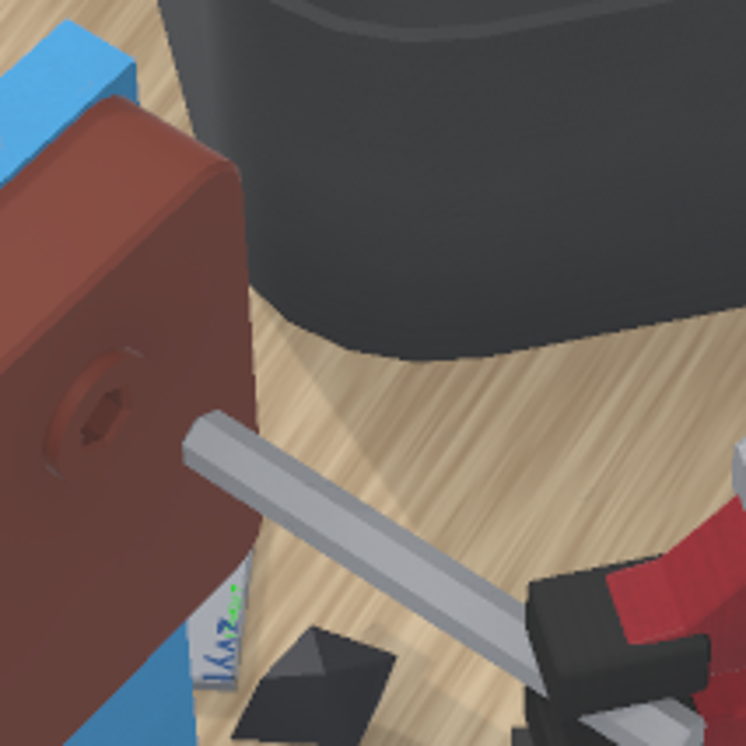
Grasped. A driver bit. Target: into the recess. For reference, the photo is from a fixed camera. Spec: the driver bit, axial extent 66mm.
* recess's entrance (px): (106, 420)
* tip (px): (198, 434)
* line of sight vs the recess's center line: 64°
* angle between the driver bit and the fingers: 53°
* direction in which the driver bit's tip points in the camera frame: [-0.75, -0.47, 0.46]
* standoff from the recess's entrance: 9.3 mm
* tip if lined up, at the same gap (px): (171, 461)
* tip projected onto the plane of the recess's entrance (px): (133, 393)
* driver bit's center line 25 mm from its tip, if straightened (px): (378, 550)

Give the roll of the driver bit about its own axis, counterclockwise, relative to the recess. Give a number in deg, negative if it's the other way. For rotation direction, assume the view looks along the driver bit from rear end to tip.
-1

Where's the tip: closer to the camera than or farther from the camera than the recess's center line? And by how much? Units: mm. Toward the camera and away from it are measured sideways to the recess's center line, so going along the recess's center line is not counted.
2.1 mm farther
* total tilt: 0°
